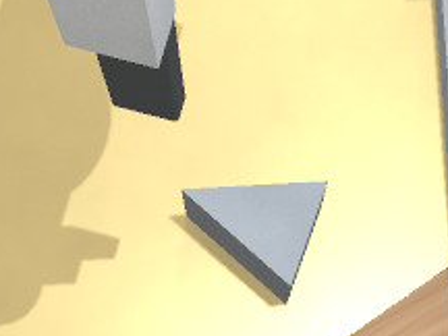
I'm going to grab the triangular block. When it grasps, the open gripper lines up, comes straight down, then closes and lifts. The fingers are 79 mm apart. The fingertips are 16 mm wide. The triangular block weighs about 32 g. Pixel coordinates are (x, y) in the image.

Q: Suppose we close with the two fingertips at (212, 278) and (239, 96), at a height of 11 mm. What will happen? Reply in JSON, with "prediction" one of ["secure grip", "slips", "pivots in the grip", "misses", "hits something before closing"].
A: {"prediction": "secure grip"}
